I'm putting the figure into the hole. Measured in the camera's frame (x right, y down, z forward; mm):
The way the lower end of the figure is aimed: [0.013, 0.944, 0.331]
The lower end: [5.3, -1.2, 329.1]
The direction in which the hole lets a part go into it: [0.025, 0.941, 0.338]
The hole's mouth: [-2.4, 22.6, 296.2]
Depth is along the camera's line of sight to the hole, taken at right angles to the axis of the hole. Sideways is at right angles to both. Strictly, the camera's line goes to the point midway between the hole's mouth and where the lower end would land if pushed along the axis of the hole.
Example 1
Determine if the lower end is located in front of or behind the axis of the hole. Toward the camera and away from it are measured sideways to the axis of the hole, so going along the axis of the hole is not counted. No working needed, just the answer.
Behind
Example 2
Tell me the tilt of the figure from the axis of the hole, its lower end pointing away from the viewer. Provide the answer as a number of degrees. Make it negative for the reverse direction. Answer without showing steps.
-0.4
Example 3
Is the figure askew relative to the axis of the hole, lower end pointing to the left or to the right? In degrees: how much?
Left, 0.7°
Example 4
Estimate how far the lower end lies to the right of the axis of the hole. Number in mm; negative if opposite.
8
